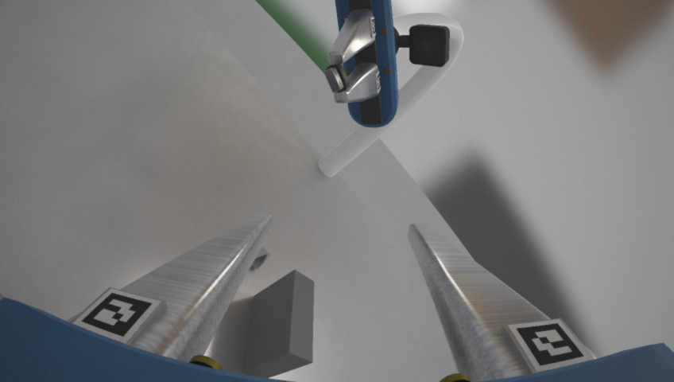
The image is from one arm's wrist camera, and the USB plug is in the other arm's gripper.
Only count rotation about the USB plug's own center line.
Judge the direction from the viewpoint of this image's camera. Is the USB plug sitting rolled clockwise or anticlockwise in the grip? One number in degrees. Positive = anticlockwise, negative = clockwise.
18.0
